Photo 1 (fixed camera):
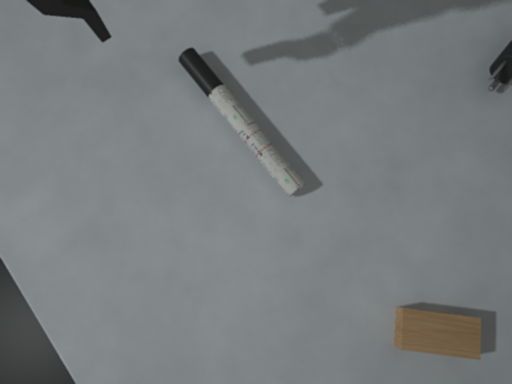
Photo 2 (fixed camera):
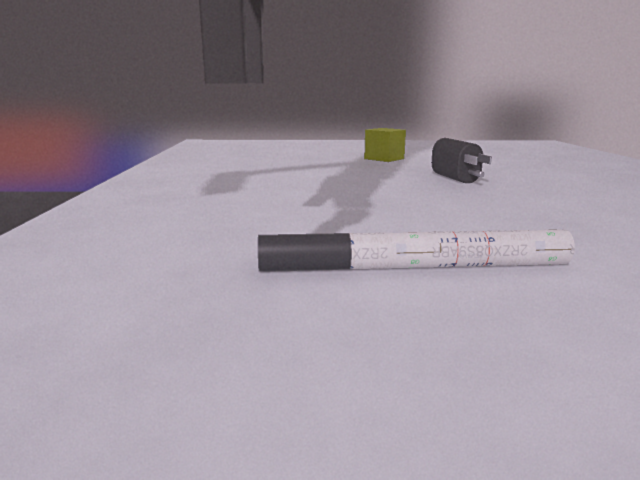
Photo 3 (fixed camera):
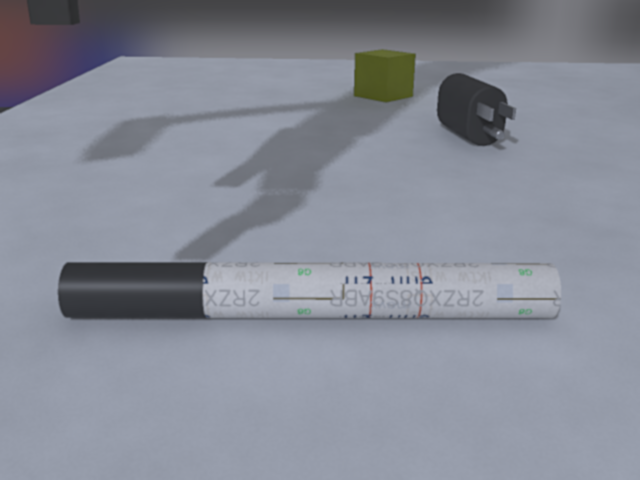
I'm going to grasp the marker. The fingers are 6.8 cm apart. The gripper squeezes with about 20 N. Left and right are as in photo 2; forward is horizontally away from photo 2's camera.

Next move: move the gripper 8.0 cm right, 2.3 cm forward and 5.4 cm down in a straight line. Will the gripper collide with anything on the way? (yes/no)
no
